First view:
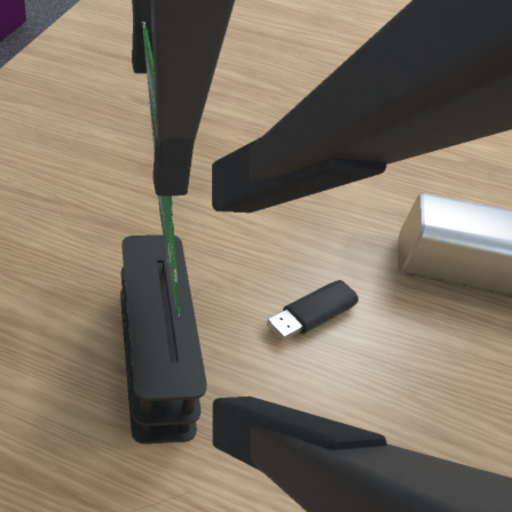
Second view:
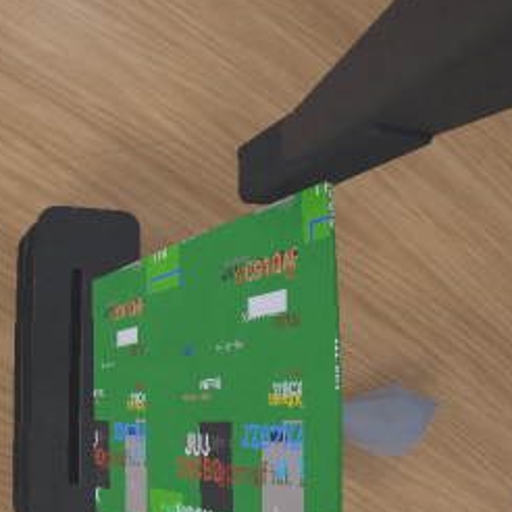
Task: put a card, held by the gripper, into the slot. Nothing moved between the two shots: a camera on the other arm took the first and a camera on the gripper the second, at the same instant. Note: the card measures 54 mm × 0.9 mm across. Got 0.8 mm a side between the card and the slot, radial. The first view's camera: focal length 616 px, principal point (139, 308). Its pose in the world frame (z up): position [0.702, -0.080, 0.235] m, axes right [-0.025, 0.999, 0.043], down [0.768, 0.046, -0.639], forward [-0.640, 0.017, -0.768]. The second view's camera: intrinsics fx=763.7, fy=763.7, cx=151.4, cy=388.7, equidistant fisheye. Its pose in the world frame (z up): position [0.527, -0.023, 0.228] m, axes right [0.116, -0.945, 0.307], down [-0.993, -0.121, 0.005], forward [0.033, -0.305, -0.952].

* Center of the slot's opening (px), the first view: (167, 307)
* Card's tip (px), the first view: (169, 263)
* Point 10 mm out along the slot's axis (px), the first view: (168, 291)
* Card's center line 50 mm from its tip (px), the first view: (161, 165)
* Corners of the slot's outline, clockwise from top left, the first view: (157, 259), (163, 259), (177, 361), (171, 361)
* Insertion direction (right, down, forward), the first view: [-0.04, 0.64, 0.77]
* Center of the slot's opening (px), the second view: (75, 375)
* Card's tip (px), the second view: (95, 397)
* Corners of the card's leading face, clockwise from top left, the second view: (92, 287), (96, 287), (99, 508), (95, 508)
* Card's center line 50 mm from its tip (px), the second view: (203, 390)
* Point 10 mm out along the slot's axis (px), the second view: (84, 375)
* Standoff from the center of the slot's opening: 21 mm
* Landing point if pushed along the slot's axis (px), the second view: (76, 396)
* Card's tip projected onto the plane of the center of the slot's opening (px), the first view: (165, 297)
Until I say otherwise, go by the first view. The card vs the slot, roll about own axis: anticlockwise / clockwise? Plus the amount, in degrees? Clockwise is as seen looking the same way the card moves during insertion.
Anticlockwise, 1.2°
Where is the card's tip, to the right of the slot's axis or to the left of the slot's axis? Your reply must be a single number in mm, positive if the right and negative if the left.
-1
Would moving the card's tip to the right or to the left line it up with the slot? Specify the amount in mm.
Right, 1 mm
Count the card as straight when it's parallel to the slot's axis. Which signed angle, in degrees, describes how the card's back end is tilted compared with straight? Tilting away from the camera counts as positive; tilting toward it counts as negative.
-3.9°
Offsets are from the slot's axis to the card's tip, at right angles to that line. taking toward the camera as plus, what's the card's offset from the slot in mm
-5 mm
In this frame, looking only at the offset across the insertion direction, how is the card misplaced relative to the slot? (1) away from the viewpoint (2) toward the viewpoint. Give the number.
1
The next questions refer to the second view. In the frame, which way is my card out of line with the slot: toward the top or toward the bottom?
bottom
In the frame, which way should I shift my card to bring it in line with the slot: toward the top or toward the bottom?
top
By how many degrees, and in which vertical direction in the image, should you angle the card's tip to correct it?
2.2° up
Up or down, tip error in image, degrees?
Down 2.2°
